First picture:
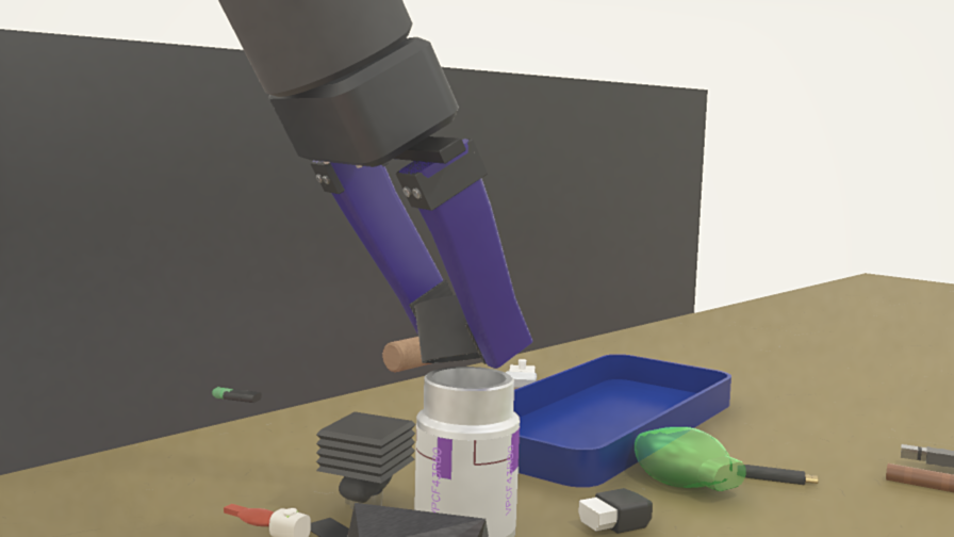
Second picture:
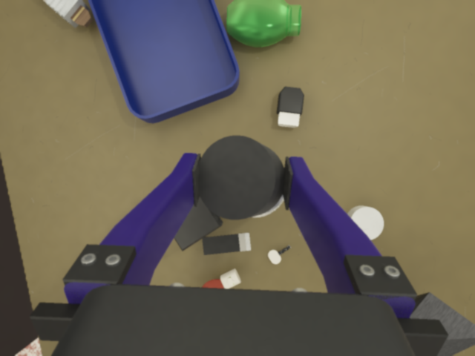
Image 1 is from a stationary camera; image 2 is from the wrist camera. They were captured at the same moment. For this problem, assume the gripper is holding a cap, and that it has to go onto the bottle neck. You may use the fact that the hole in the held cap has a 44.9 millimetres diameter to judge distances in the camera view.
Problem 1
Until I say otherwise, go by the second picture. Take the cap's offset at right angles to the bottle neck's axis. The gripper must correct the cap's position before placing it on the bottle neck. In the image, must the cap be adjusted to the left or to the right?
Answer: To the right

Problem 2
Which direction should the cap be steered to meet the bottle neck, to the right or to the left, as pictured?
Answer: It should be steered to the right.

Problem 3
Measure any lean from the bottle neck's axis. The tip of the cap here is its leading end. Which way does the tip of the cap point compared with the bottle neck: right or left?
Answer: Right

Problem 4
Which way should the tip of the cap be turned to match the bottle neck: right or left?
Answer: Left

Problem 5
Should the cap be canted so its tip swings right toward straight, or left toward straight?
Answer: Left

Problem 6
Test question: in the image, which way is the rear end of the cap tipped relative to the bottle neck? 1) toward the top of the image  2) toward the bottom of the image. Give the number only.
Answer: 1

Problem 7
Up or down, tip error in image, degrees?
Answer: Down 2°

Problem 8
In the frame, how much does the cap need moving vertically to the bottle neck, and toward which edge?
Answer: 3.4 mm, toward the bottom edge

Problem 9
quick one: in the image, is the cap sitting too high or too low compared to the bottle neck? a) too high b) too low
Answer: a
